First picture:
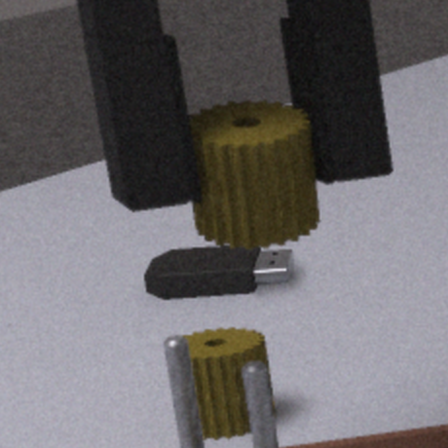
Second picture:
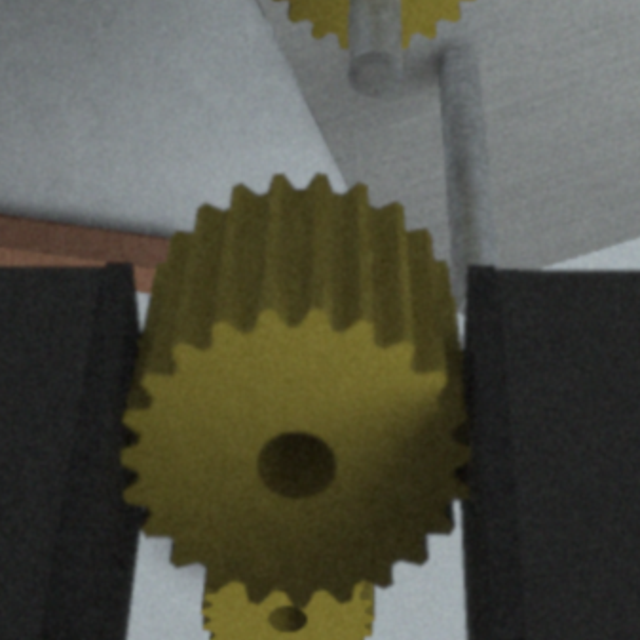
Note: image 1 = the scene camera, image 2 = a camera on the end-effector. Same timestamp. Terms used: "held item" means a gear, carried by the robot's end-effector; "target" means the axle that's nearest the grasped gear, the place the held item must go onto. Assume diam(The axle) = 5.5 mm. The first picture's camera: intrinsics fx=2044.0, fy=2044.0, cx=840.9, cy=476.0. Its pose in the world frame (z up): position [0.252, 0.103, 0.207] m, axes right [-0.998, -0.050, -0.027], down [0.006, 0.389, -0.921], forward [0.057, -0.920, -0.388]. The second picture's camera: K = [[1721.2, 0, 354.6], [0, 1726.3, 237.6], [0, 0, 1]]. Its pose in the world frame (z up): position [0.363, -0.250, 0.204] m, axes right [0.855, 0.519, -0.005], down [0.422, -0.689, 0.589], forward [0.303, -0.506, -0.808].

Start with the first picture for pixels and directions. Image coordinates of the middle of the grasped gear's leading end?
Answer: x=258, y=223
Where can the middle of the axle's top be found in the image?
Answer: x=253, y=363
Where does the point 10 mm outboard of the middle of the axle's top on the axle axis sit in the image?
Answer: x=247, y=321
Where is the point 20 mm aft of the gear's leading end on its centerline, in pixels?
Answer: x=248, y=139
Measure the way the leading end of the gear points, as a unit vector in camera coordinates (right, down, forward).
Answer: [-0.04, 0.85, 0.52]
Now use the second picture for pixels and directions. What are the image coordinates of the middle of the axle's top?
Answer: x=375, y=79
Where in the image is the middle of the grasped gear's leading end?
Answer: x=303, y=311
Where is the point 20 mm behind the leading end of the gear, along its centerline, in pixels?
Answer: x=297, y=436
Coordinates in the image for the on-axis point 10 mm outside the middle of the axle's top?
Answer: x=375, y=133
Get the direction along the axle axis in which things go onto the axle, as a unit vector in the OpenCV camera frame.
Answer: [0.00, -0.59, 0.81]
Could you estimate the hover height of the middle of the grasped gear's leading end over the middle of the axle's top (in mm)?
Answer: 30.4 mm
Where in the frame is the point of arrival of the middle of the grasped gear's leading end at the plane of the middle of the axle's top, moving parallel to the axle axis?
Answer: x=311, y=125
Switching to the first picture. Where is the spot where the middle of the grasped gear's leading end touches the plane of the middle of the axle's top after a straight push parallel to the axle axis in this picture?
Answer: x=276, y=351
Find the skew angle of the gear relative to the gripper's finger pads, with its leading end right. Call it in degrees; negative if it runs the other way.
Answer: 0.8
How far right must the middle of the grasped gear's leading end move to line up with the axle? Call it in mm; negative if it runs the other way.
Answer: -5.3
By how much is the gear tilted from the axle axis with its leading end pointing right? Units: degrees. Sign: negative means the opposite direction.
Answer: -1.3
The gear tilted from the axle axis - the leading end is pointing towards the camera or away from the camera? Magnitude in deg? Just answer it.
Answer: away, 9.6 degrees
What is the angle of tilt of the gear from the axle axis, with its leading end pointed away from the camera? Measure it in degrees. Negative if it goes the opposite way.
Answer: 9.6
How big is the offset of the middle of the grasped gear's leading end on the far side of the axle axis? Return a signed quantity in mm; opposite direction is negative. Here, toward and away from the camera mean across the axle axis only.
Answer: 6.7
